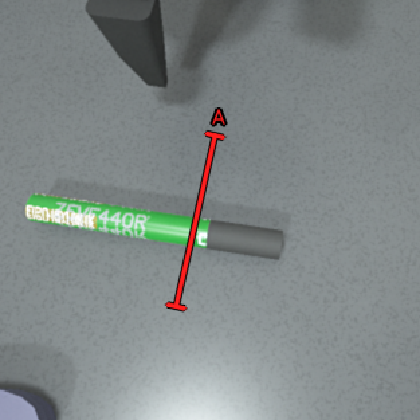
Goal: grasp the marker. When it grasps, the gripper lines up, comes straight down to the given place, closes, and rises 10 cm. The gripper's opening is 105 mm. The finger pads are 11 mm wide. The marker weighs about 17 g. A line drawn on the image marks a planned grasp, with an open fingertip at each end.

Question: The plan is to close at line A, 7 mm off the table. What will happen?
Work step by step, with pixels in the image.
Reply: Open fingertips: [176, 306] and [214, 135]
Way in: clear.
The fingers overlap it by 9 mm from their tips.
Width at the pads: 16 mm
Once gripped, the pads press on it about 5° from head-on.
Weight: about 17 g
Center of mass: [156, 226], 20 mm horizontally from the middle of where it's gripped
The pads can hold that.
Answer: It's held firmly, and lifts cleanly.
